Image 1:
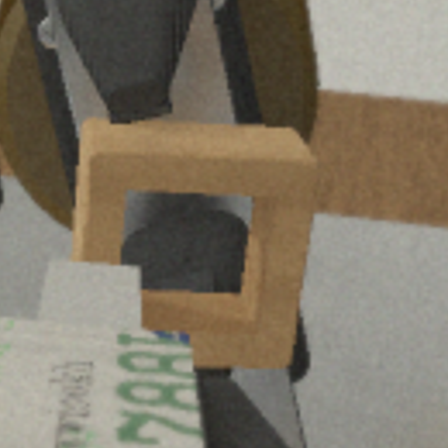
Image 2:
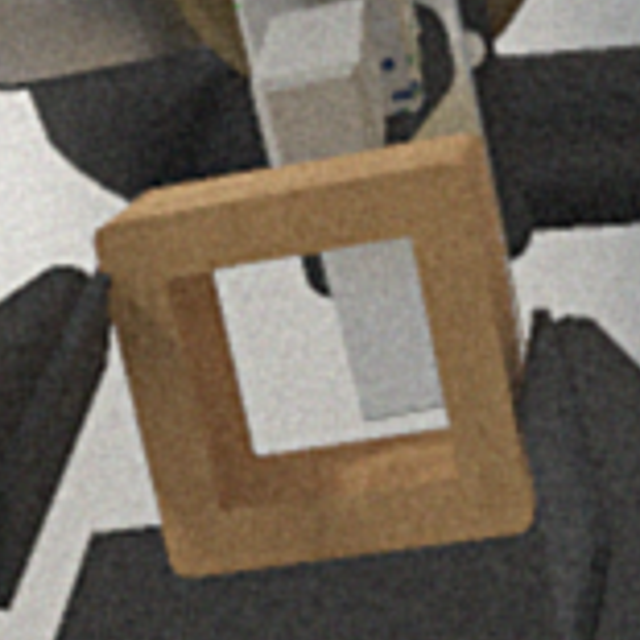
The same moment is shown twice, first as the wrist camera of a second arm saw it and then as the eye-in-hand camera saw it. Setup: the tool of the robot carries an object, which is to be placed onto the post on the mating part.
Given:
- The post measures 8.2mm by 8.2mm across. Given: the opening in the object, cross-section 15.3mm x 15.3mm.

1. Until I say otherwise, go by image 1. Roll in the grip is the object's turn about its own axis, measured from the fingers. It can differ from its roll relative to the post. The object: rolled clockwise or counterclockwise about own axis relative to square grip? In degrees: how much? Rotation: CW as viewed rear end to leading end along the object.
counterclockwise, 18 degrees
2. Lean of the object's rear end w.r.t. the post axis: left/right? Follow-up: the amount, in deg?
left, 5 degrees
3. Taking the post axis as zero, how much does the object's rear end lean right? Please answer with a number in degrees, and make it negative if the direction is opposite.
-5
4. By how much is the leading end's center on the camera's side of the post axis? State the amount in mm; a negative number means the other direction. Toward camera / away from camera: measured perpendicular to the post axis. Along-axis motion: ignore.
-1.2
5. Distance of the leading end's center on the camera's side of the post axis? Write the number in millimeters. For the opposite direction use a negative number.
-1.2
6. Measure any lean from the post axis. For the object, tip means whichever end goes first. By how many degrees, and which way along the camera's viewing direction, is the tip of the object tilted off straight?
7° away from the camera
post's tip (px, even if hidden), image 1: (90, 303)
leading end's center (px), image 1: (194, 264)
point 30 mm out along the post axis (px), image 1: (97, 226)
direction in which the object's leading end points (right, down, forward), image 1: [0.06, 0.45, -0.89]
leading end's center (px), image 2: (341, 331)
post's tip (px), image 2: (316, 126)
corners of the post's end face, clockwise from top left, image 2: (264, 93), (349, 74), (369, 158), (284, 176)
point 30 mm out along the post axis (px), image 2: (298, 249)
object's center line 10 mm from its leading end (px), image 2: (315, 374)
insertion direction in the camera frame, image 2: [0.03, -0.35, 0.94]
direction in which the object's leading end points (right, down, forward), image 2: [0.17, -0.27, 0.95]
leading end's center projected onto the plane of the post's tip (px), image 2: (346, 254)
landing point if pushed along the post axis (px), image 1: (201, 312)
